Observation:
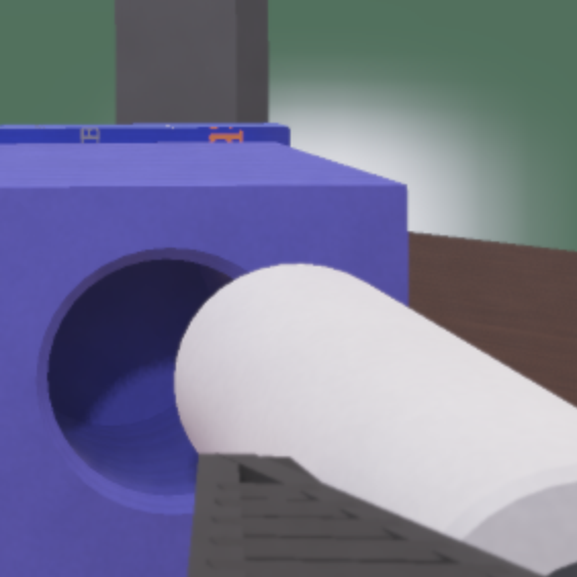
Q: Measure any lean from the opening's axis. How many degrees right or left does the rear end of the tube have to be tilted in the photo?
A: 4° right.
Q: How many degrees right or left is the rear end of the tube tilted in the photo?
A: 4° left.
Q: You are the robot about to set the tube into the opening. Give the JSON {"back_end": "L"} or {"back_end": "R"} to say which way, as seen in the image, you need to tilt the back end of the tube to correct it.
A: {"back_end": "R"}
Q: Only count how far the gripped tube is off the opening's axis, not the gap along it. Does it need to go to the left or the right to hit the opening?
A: left
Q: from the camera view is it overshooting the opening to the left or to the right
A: to the right
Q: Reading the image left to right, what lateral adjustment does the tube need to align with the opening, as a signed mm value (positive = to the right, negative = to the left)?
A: -8 mm
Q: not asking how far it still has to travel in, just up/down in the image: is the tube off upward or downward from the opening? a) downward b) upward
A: b
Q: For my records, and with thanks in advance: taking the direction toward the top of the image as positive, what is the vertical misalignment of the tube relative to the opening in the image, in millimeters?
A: +3 mm
